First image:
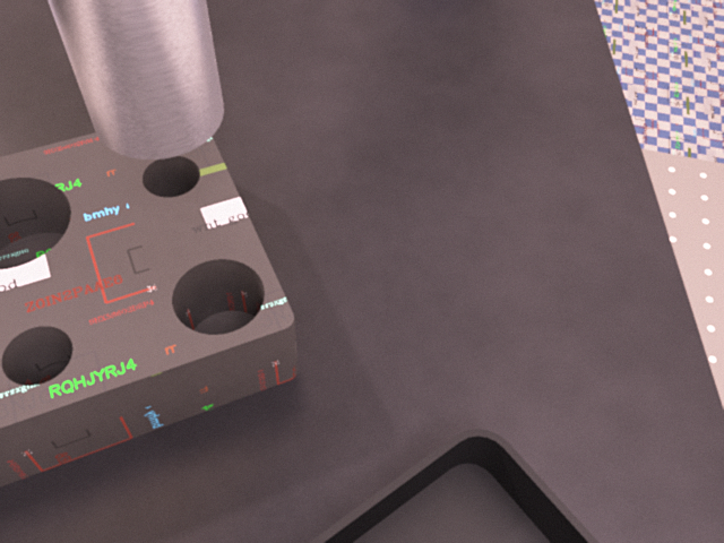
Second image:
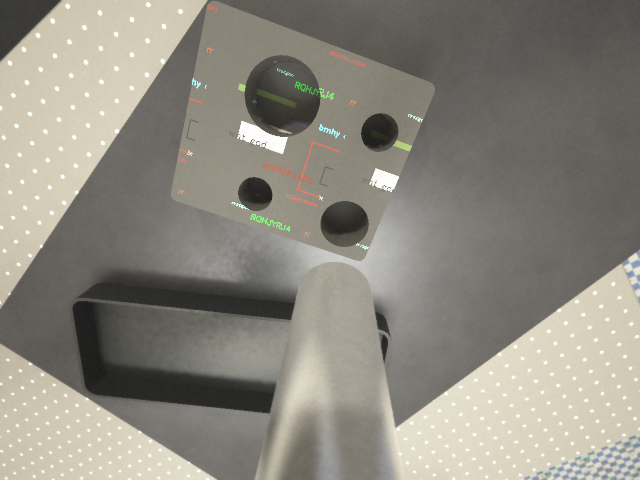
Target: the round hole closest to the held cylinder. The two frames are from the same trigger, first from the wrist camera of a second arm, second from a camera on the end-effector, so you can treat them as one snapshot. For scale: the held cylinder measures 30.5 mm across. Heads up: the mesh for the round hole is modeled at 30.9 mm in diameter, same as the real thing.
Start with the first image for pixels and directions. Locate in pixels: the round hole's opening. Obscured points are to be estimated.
(218, 295)

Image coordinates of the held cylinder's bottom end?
(159, 113)

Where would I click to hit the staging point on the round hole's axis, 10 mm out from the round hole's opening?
(214, 278)

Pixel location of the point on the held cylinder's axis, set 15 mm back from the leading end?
(146, 62)

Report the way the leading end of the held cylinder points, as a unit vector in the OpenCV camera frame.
[-0.02, 0.58, 0.81]

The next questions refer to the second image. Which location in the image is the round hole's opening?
(344, 224)

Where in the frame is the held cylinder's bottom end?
(334, 295)

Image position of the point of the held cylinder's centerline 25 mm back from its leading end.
(333, 330)

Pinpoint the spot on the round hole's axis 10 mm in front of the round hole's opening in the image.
(344, 229)

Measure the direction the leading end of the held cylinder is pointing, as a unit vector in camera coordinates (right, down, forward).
[0.05, -0.35, 0.94]

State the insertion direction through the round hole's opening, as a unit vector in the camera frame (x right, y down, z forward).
[0.04, -0.35, 0.94]

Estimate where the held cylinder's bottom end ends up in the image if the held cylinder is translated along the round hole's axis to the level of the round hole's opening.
(334, 229)

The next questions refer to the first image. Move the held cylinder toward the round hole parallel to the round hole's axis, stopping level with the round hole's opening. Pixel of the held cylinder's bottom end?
(208, 312)

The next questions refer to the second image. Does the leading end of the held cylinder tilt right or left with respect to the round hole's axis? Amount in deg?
1° right

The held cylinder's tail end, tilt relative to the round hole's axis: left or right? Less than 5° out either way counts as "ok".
ok

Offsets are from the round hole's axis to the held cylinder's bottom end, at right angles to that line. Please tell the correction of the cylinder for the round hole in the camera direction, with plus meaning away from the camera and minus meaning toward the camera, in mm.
-2.7 mm

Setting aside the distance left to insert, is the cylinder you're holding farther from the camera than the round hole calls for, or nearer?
Farther
